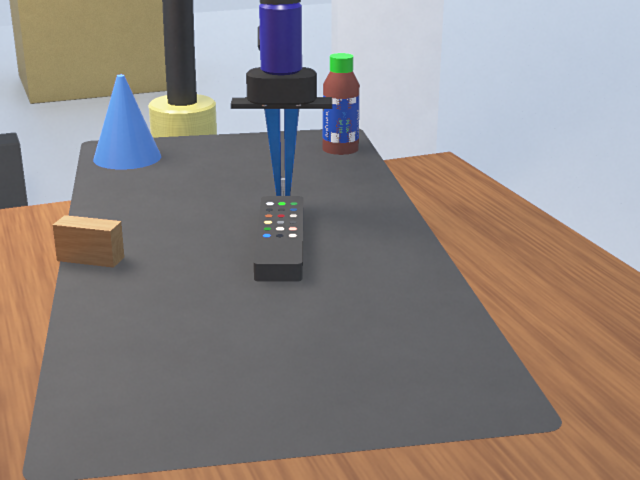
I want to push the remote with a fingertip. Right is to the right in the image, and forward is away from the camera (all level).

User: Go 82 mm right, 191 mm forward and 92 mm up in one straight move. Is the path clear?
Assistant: No
